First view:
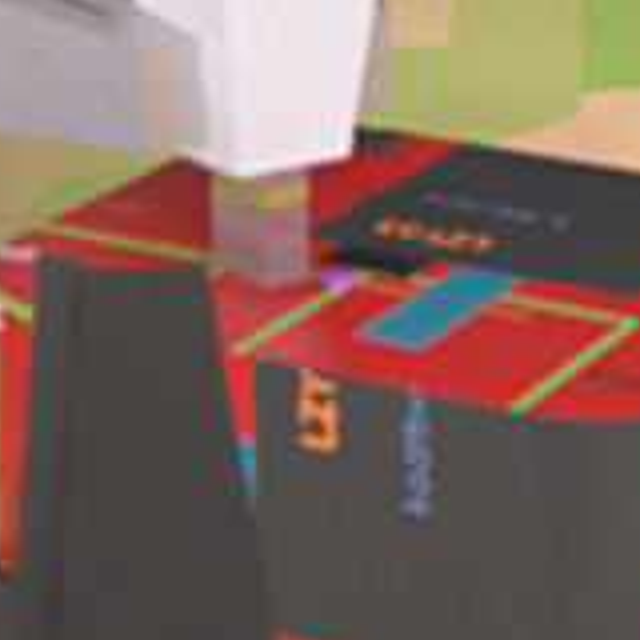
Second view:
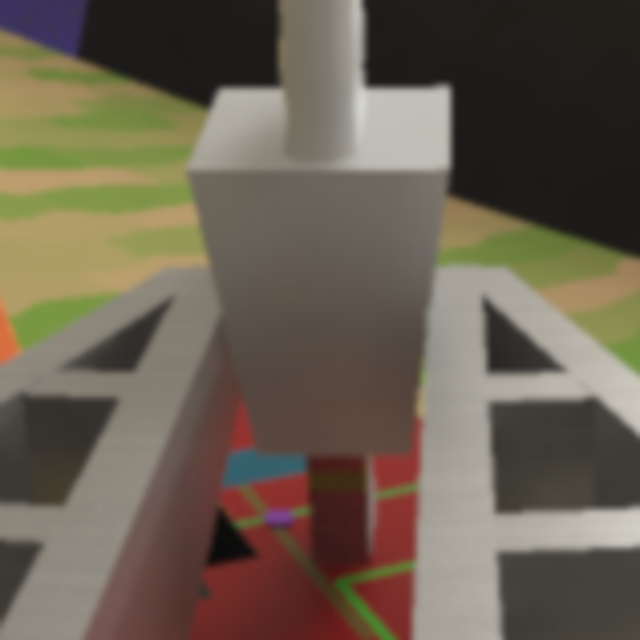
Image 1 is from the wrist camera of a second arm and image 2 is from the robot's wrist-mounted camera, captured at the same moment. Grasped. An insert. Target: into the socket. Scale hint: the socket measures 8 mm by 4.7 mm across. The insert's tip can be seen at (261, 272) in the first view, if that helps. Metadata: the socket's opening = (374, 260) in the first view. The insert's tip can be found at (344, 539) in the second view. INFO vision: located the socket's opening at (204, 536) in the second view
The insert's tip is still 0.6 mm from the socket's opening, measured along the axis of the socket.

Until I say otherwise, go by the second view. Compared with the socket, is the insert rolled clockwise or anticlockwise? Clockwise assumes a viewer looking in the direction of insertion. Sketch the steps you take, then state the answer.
Across its tip, its midline runs from (316, 539) to (373, 539)
Matched to the socket, that would run from (318, 545) to (370, 533)
So it's rolled about 26° clockwise
Final answer: clockwise
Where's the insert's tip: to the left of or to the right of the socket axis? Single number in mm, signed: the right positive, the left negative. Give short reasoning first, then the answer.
Tip at (344, 539), socket at (204, 536)
Gap along the axis ≈ 0.6 mm
Pushed straight in, it lands at (345, 547)
Its miss has a component of 139.3 px to the right
Scale that way ≈ 15.24 px/mm
Offset = 139.3 / 15.24 = 9.1 mm
Final answer: 9.1
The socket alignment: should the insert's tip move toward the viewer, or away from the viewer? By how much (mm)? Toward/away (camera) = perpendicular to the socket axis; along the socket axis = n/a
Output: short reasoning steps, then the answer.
The second view: tip at (344, 539), socket at (204, 536)
The first view: tip at (261, 272), socket at (374, 260)
Let g be the gap along the axis, d the offset away from the second view's camera, and s the offset to the right in the second view
s ≈ 9.1 mm
In the second view it looks -0.8 mm out along the axis: 0.87 g + 0.49 d - 0.02 s = -0.8
In the first view it looks -0.9 mm out along the axis: 0.94 g - 0.25 d - 0.22 s = -0.9
Solving: g = 0.6 mm, d = -2.3 mm
Final answer: 2.3 mm away
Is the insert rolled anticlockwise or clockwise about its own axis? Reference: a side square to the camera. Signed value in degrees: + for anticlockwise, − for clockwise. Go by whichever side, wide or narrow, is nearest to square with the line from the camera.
-5
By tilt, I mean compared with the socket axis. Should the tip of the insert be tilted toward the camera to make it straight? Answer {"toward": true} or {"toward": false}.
{"toward": true}
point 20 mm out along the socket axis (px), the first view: (372, 0)
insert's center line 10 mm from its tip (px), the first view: (257, 140)
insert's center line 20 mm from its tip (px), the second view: (331, 267)
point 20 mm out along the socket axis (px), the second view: (186, 264)
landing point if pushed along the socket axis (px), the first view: (261, 280)
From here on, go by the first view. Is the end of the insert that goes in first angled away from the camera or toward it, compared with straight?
toward
